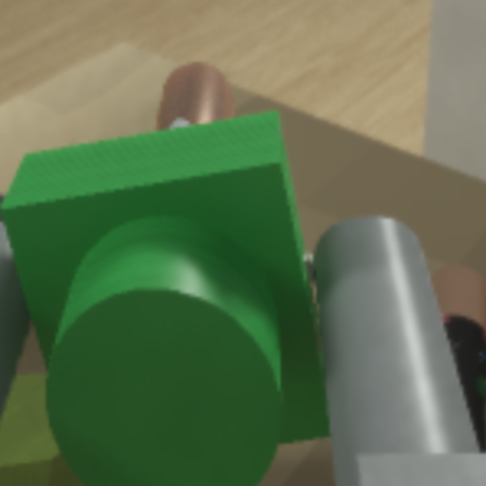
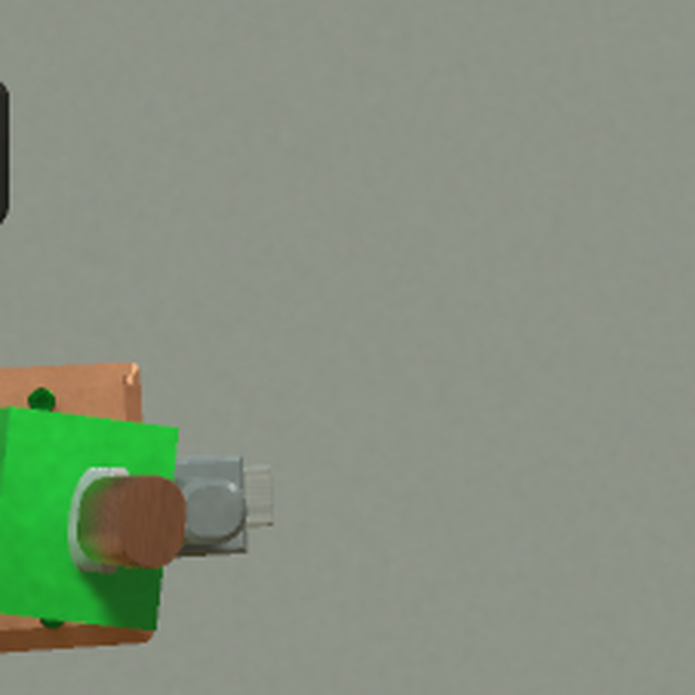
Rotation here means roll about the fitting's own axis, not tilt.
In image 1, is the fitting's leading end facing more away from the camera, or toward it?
Away
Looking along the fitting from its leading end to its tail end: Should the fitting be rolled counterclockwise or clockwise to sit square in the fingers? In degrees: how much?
Counterclockwise, 10°
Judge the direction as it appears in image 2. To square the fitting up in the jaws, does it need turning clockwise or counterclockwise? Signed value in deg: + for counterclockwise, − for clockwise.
10
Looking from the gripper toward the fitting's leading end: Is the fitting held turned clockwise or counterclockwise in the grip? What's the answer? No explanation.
Counterclockwise
